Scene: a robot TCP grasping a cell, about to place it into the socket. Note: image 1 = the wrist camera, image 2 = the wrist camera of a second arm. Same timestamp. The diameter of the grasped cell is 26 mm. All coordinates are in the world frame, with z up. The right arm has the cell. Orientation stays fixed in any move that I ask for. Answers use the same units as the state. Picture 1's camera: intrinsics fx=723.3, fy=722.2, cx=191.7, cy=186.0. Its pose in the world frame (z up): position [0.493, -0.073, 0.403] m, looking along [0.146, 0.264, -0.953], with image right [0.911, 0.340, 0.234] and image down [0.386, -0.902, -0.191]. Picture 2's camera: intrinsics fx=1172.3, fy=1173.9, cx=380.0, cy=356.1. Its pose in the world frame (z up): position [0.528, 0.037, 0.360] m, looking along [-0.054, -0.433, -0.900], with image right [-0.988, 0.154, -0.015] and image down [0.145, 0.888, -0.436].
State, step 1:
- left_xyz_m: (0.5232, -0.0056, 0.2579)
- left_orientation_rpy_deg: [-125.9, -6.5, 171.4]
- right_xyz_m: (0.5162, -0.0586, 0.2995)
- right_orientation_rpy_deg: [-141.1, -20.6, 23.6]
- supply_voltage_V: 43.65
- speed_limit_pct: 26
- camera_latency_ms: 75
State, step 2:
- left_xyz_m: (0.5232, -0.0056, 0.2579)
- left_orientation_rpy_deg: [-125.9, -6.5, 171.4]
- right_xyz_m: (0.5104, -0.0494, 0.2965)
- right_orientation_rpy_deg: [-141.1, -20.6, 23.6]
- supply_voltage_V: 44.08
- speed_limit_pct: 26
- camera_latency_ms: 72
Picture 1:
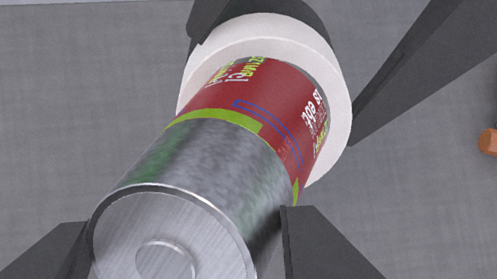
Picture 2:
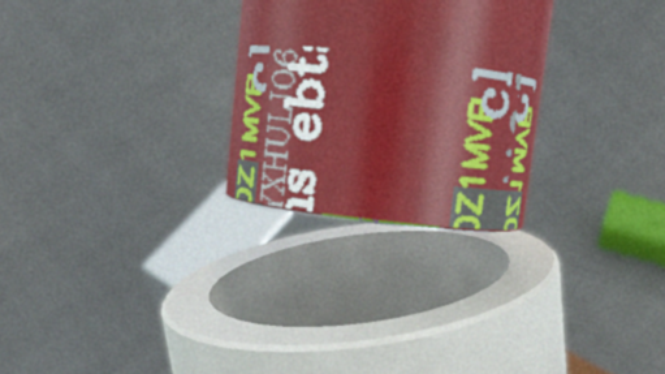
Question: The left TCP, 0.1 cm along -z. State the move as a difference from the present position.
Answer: (0.0000, 0.0000, -0.0010)
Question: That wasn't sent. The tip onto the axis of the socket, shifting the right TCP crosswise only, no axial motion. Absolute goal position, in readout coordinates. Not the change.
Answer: (0.5122, -0.0515, 0.2945)
